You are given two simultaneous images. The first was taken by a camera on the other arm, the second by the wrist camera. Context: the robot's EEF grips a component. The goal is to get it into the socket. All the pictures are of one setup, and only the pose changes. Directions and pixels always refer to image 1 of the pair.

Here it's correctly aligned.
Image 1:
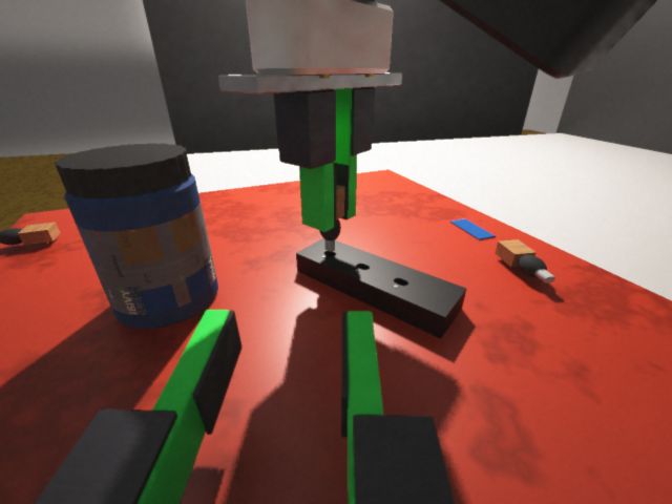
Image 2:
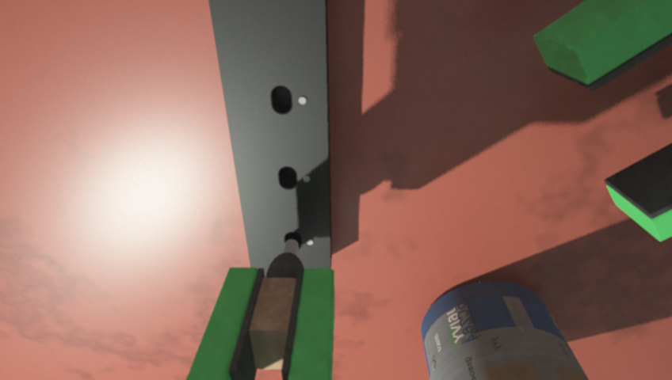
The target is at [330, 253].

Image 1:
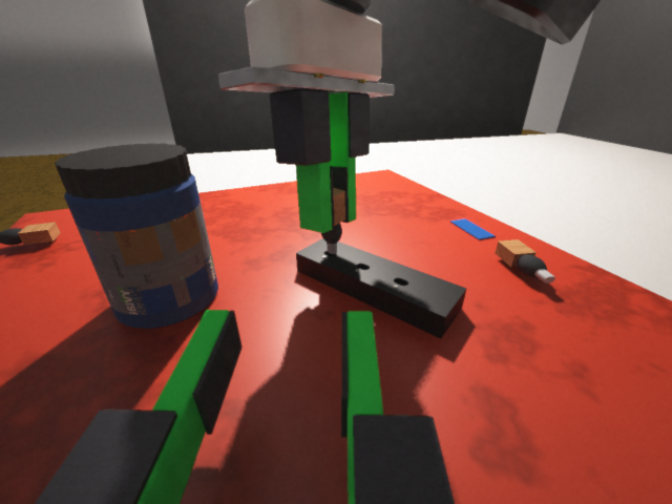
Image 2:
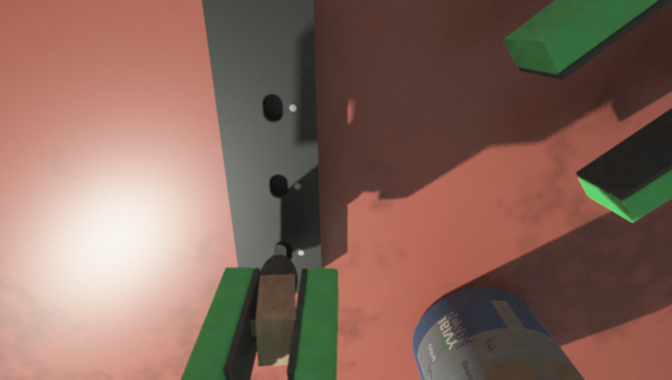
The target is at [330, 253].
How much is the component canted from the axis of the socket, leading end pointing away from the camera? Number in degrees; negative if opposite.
3
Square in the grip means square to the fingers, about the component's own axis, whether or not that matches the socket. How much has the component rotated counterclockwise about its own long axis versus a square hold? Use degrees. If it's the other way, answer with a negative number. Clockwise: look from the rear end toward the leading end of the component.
-3
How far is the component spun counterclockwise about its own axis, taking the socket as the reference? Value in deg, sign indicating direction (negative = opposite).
-3
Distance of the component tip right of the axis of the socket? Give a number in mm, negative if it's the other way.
1.3
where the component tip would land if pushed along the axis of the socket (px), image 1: [332, 252]

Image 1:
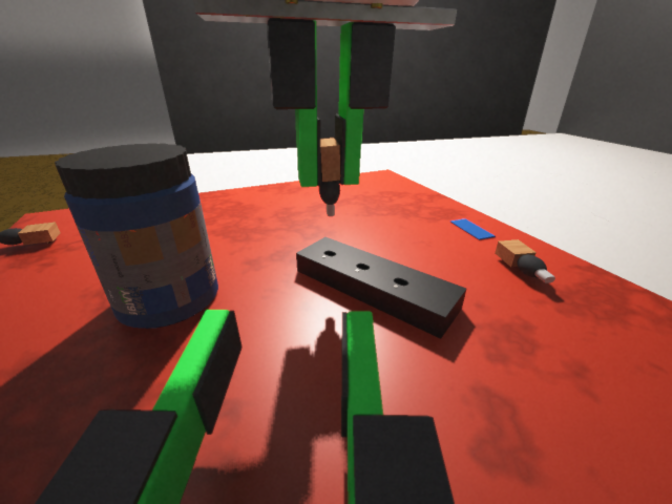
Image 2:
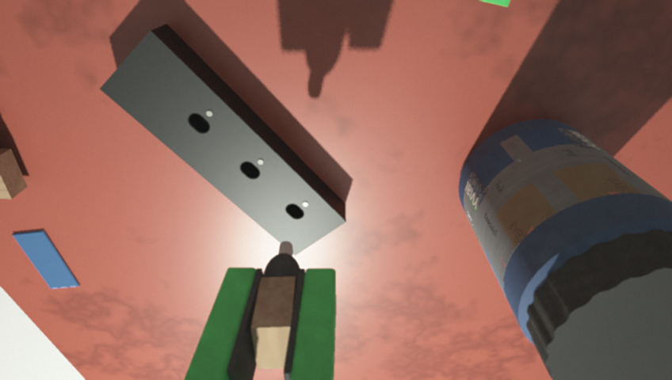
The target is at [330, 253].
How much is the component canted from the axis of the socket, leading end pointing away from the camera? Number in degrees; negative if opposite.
4
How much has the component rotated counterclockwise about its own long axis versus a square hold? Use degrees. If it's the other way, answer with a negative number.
0
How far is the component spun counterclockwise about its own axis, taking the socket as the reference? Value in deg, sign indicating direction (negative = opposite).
-40
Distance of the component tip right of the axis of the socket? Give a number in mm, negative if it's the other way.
0.6
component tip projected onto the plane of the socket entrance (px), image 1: [331, 256]

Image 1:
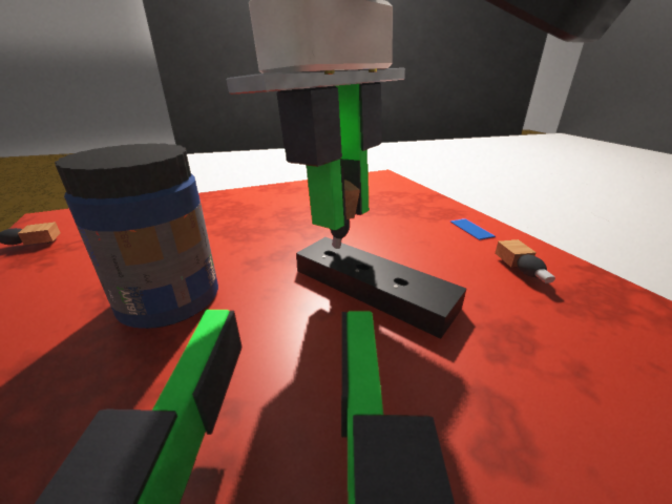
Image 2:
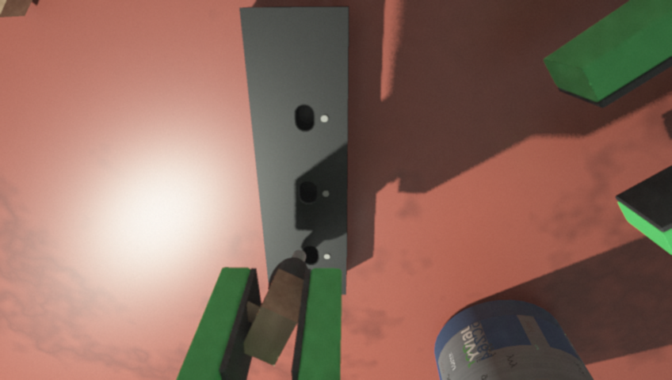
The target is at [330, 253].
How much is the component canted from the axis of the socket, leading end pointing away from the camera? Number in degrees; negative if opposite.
3
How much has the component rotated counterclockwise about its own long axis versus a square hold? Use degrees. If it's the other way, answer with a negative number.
-25
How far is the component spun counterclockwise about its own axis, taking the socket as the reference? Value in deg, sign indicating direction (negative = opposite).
-25
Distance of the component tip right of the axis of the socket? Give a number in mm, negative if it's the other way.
3.9
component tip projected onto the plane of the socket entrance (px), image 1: [336, 252]

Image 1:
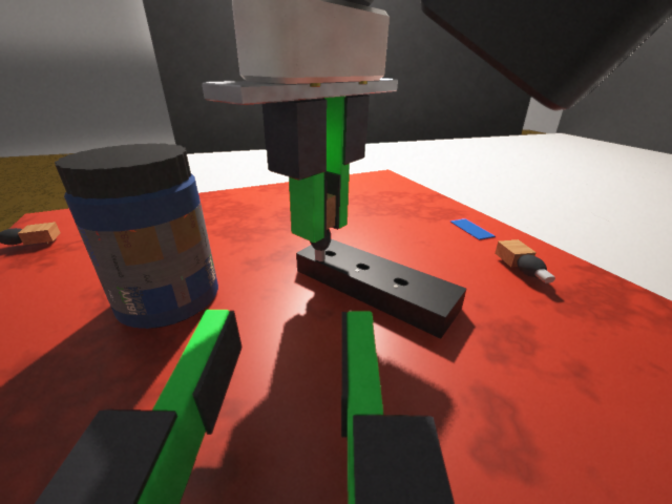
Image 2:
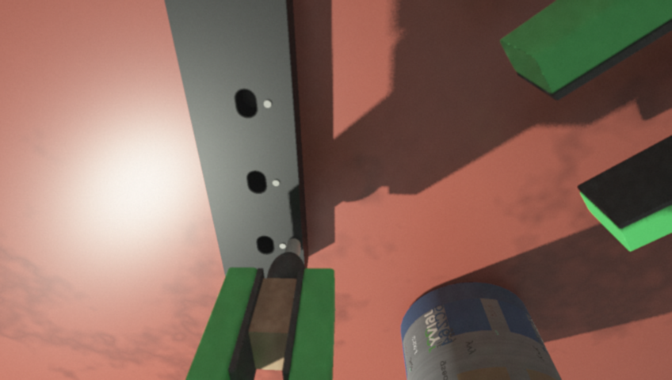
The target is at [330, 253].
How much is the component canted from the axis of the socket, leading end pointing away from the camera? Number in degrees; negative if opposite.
-1
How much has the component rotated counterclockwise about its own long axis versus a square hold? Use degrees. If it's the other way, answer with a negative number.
0
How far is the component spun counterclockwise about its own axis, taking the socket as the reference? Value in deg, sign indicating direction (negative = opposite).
0
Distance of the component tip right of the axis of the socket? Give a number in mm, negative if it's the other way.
-6.2
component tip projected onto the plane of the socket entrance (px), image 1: [320, 259]

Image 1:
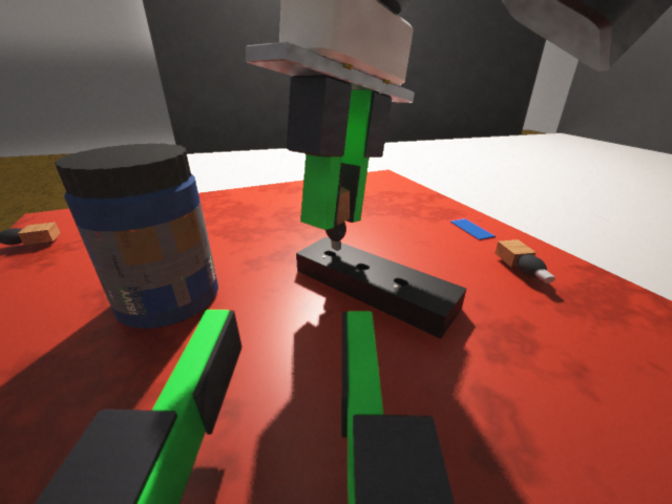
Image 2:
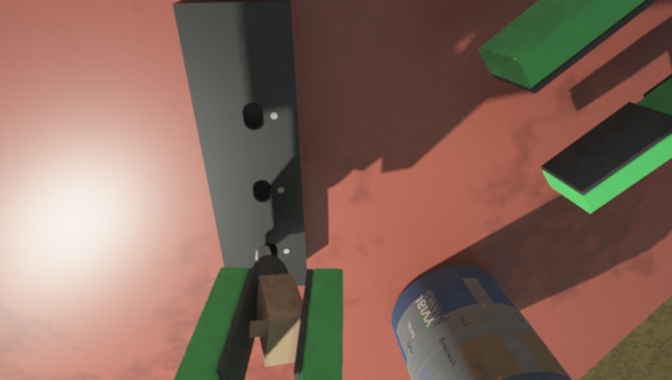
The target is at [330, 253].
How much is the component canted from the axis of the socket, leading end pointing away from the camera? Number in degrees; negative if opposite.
9
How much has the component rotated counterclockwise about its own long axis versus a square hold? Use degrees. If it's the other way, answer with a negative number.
-9
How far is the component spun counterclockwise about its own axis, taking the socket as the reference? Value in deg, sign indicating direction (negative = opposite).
-10
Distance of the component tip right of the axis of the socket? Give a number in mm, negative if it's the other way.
3.8
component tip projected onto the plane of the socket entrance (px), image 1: [336, 253]
